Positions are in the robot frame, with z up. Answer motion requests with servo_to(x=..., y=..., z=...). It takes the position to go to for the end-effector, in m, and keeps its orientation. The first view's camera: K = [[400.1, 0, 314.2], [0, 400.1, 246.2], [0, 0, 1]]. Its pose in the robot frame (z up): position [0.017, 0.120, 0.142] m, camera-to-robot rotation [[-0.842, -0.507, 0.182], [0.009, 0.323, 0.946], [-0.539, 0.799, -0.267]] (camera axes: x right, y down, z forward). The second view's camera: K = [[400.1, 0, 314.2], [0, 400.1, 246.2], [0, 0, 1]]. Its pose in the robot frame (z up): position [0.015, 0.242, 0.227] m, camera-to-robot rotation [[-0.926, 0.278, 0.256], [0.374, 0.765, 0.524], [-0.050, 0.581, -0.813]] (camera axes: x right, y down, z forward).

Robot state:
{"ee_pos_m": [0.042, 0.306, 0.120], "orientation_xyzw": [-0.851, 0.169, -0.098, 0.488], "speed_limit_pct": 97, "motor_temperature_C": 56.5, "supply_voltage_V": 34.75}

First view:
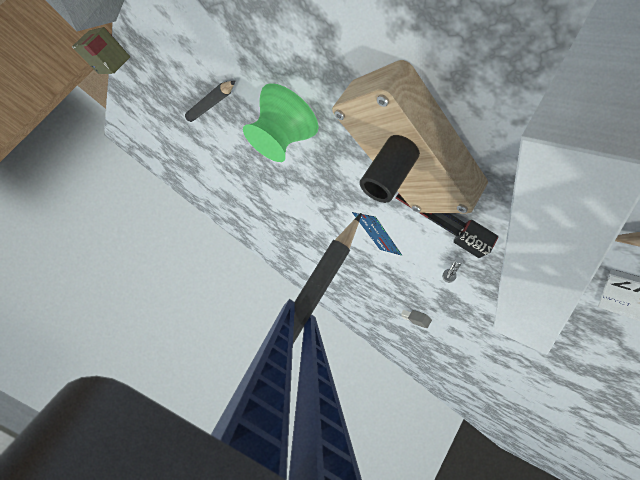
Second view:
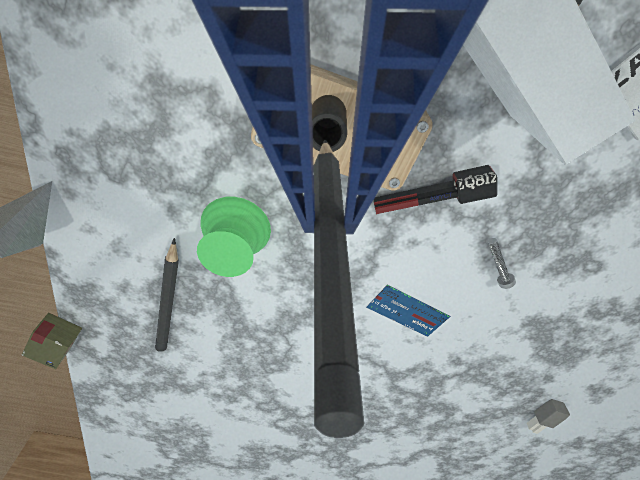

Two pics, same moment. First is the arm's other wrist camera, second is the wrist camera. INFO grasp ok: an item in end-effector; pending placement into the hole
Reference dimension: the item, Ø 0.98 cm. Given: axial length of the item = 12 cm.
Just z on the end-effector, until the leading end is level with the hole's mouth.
servo_to(x=0.042, y=0.306, z=0.105)

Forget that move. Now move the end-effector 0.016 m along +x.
servo_to(x=0.058, y=0.306, z=0.120)
